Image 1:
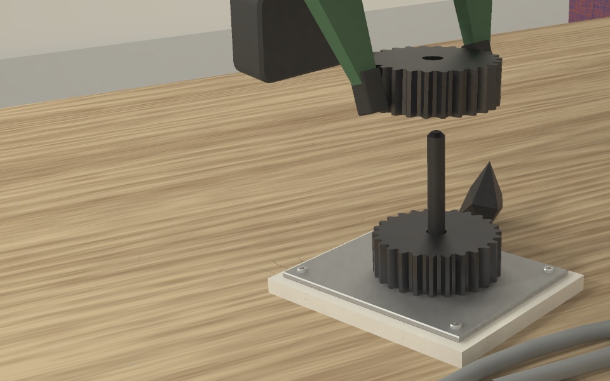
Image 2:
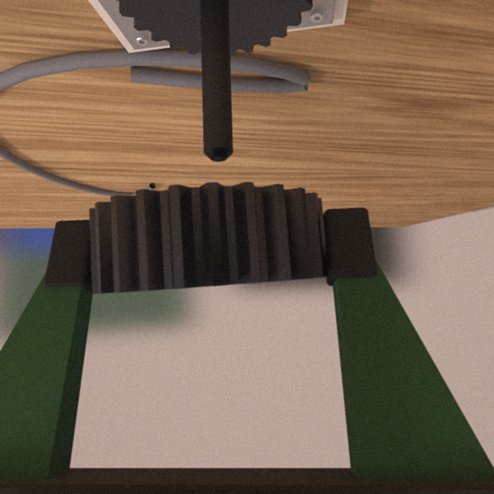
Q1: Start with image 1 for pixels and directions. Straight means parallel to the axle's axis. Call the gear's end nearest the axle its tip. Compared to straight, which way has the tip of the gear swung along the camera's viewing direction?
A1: Toward the camera

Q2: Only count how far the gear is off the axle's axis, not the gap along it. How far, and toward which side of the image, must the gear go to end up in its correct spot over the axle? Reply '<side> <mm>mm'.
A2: right 1.5mm

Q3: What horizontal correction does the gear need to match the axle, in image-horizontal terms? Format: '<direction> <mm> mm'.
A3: right 1.5 mm

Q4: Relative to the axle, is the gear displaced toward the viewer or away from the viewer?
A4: Toward the viewer

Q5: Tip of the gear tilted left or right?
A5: Left

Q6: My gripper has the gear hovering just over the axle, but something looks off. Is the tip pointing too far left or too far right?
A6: Too far left.
